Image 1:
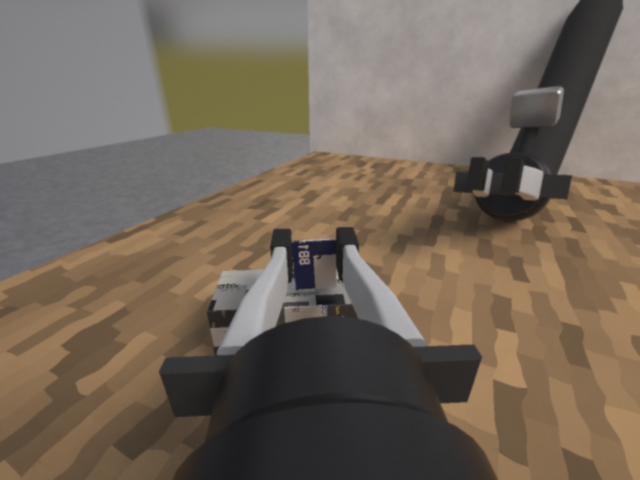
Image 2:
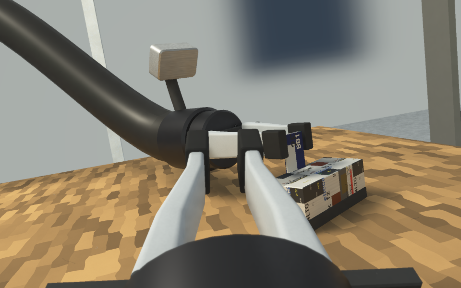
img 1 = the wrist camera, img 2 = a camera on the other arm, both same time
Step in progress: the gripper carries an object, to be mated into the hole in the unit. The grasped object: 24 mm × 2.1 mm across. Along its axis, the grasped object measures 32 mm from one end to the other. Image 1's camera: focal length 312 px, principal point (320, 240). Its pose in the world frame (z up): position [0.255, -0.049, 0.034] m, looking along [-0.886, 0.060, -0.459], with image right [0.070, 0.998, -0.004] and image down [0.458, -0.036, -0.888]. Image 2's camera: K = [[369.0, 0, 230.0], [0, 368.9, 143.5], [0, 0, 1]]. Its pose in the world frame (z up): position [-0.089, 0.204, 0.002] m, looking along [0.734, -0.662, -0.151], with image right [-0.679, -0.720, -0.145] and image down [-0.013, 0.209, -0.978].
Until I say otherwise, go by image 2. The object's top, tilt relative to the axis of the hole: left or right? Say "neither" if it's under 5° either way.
neither
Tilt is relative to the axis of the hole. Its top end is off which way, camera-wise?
Away from the camera.
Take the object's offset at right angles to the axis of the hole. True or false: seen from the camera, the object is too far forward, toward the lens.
True
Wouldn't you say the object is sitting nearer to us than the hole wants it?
Yes
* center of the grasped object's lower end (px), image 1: (316, 287)
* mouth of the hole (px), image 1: (297, 293)
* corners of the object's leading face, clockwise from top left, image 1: (295, 287), (336, 285), (336, 287), (295, 290)
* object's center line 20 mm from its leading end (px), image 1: (314, 259)
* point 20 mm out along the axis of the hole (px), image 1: (295, 265)
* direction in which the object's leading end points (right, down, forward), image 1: [0.04, 0.87, 0.48]
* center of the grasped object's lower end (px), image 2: (296, 169)
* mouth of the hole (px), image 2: (304, 170)
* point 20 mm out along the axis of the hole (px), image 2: (301, 148)
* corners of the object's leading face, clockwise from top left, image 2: (286, 173), (303, 166), (305, 167), (288, 173)
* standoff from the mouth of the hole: 3.7 mm
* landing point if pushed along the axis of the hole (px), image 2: (296, 174)
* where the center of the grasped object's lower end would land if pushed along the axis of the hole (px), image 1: (316, 292)
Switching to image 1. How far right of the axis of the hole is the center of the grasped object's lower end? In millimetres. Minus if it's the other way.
11.3
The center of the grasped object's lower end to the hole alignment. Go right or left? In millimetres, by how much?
left, 11.3 mm
